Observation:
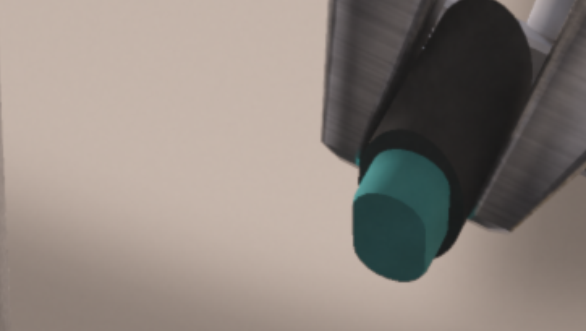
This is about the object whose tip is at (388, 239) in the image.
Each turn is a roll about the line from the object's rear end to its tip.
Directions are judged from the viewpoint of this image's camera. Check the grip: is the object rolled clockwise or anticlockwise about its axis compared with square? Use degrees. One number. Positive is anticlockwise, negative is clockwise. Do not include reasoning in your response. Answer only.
+13
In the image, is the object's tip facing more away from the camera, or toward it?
Toward
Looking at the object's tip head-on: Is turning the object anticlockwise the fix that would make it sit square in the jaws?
No
